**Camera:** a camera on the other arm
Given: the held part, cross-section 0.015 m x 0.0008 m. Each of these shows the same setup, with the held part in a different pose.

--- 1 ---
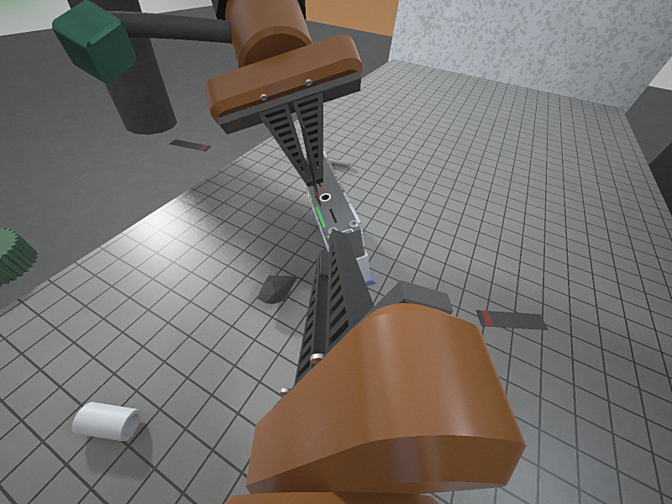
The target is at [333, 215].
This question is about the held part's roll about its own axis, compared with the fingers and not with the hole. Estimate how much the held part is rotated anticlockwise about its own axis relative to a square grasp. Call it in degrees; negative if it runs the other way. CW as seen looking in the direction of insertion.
7
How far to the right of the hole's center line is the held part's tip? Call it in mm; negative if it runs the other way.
-8
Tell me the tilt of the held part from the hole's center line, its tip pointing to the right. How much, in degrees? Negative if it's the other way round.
-4
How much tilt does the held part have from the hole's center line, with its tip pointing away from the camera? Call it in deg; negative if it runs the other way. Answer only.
-8
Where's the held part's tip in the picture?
[318, 201]
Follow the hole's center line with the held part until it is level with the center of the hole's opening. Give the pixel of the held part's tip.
[319, 205]
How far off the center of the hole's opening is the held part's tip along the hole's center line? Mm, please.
5 mm

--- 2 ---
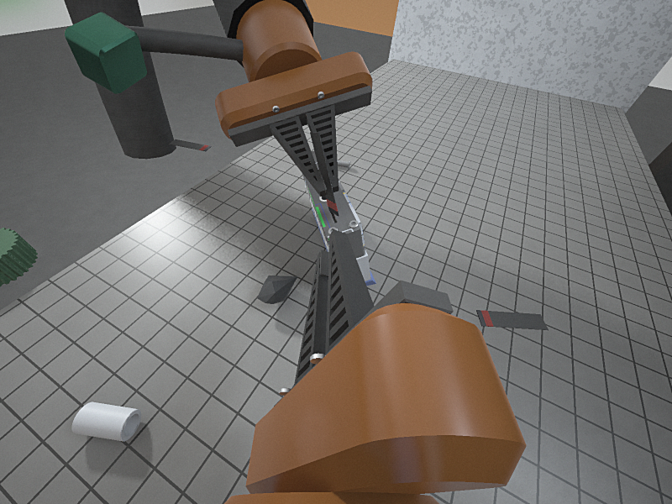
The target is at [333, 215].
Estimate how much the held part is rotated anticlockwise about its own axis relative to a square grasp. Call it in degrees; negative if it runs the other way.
15
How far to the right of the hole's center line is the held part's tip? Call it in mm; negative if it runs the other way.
1
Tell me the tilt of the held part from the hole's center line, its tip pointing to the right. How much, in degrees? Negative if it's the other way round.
0
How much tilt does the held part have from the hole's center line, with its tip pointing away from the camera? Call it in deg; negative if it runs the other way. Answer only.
-21
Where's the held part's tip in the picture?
[333, 213]
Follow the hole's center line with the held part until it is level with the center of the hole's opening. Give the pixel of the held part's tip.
[334, 216]
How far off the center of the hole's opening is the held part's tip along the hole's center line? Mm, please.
3 mm

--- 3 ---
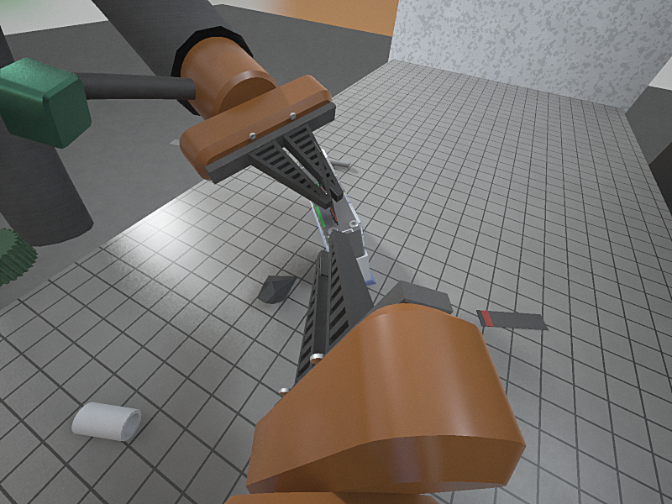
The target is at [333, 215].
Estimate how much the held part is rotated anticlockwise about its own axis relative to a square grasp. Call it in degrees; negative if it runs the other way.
-22
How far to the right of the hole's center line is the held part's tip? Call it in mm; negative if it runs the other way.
1
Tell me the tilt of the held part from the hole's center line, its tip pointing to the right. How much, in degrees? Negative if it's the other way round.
0
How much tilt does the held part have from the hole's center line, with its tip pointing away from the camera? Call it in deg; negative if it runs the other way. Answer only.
-5
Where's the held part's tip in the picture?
[334, 219]
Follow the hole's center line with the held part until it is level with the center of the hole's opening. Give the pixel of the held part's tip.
[335, 220]
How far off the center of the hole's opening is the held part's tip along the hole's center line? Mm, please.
1 mm

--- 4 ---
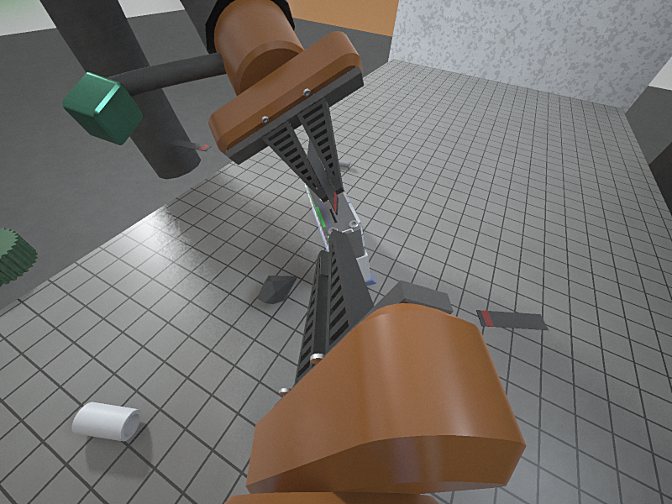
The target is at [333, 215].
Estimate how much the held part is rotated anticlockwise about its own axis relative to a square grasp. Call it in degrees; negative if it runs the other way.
-23
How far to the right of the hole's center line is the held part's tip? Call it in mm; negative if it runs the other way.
5
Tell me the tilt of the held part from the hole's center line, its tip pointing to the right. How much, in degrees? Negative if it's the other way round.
9
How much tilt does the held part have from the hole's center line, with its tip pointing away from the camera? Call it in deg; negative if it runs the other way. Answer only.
9
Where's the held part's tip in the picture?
[337, 206]
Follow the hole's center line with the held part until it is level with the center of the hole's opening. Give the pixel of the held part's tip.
[339, 213]
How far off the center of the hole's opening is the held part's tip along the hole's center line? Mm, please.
7 mm

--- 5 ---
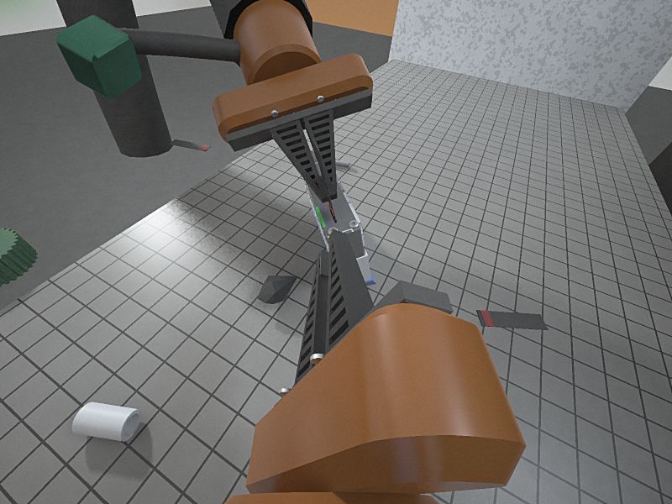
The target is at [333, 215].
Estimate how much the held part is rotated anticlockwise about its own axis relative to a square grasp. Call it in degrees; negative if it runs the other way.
0
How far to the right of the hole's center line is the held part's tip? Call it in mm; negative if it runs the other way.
0
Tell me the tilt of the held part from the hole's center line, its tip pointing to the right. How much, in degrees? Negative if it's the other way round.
0
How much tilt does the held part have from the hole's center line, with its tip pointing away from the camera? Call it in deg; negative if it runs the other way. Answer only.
0
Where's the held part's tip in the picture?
[332, 213]
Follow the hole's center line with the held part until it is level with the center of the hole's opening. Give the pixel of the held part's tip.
[333, 215]
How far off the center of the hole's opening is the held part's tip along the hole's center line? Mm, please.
2 mm

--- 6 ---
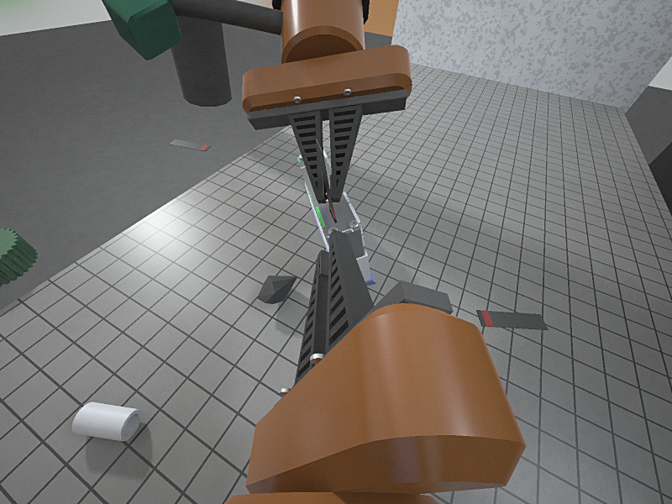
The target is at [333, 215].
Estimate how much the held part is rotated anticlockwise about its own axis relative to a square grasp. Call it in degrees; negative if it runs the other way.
18
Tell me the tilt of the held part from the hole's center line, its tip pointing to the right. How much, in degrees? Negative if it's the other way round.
-2
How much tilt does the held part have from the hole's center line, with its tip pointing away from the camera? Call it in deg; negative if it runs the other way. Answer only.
2
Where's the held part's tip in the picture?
[332, 215]
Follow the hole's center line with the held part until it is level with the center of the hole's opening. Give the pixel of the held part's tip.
[334, 220]
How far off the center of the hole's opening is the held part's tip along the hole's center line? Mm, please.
6 mm
